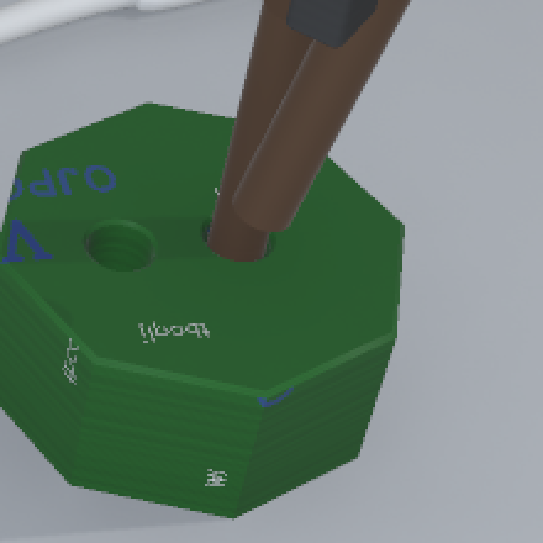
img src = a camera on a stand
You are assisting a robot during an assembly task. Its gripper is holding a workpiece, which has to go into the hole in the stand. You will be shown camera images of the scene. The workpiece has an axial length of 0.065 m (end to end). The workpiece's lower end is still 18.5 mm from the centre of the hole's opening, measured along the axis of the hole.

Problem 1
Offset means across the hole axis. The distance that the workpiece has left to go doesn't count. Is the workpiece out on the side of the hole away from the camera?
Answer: No
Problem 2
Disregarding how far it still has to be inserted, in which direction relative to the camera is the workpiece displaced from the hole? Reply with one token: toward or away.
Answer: toward
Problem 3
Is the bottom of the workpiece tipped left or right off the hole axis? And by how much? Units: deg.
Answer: 11° left
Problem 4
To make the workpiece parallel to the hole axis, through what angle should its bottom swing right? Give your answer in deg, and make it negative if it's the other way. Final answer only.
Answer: +11
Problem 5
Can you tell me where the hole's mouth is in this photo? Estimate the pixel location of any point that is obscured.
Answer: x=121, y=245
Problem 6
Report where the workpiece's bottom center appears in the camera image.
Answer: x=262, y=209
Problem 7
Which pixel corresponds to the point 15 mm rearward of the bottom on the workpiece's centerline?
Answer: x=305, y=128
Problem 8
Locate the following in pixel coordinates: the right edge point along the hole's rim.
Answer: x=154, y=252
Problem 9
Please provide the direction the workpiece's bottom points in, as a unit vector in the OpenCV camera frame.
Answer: [-0.24, 0.68, 0.69]
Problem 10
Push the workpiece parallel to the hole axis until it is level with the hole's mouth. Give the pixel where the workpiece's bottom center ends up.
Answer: x=237, y=307
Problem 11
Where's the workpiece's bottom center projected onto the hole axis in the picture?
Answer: x=140, y=146
